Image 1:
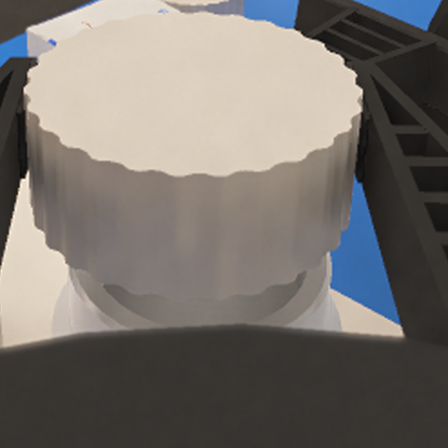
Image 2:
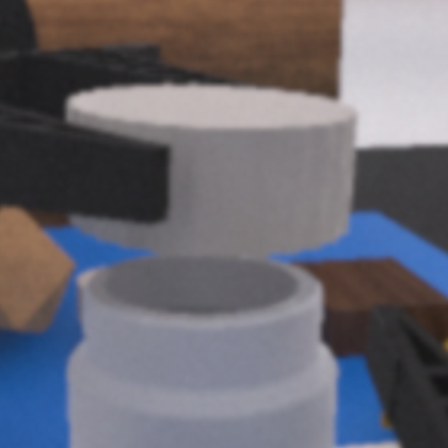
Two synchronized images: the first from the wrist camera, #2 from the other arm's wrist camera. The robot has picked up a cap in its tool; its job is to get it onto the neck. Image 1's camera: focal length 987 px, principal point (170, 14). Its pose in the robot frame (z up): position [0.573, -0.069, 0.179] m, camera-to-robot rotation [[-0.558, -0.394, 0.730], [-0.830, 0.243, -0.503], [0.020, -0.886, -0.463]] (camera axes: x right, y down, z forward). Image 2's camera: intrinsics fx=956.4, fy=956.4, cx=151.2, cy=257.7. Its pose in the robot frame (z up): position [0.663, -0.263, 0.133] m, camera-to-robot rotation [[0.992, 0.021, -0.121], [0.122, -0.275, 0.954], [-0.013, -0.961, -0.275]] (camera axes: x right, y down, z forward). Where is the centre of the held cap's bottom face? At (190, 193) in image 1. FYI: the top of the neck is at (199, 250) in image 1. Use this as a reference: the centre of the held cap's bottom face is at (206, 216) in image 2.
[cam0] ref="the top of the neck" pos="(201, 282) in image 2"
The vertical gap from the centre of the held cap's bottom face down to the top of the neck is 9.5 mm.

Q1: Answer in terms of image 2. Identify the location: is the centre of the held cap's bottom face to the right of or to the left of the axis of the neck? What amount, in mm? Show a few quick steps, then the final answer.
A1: Bottom at (206, 216), neck at (201, 282)
Gap along the axis ≈ 9.5 mm
Pushed straight on, it lands at (206, 279)
Its miss has a component of 5.1 px to the right
Scale that way ≈ 6.84 px/mm
Offset = 5.1 / 6.84 = 0.7 mm
Answer: right, 0.7 mm
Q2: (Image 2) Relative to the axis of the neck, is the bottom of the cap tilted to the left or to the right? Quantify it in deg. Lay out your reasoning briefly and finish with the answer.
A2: Bottom at (206, 216)
10 mm back along its center line: (209, 148)
If it were straight, that would be at (206, 147)
The difference has a component of 2.9 px to the right
At about 7.08 px/mm, that's 2.9 / 7.08 = 0.4 mm
Its top leans asin(0.4 / 10) = 2° that way, so its bottom points to the left
Answer: left, 2 deg
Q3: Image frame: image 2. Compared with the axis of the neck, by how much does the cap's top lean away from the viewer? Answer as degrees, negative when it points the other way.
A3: -1
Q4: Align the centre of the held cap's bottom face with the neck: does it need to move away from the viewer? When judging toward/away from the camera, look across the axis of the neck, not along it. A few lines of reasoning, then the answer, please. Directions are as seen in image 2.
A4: Image 2: bottom at (206, 216), neck at (201, 282)
Image 1: bottom at (190, 193), neck at (199, 250)
Let g be the gap along the axis, d the offset away from image 2's camera, and s the offset to the right in image 2
s ≈ 0.7 mm
In image 2 it looks 9.5 mm out along the axis: 0.95 g + 0.3 d = 9.5
In image 1 it looks -1.5 mm across the axis (right is positive): -0.75 d - 0.66 s = -1.5
Solving: g = 9.6 mm, d = 1.4 mm
Answer: no
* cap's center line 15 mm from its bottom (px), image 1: (192, 90)
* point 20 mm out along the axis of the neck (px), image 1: (205, 123)
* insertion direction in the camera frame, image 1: [-0.02, 0.89, 0.46]
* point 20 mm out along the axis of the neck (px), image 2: (201, 146)
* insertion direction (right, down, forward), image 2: [0.01, 0.96, 0.28]
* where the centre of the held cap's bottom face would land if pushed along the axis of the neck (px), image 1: (188, 251)
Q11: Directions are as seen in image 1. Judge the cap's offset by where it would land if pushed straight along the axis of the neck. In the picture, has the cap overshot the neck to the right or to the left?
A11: It has overshot to the left.
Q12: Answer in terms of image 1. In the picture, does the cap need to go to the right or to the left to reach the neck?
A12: It needs to go to the right.
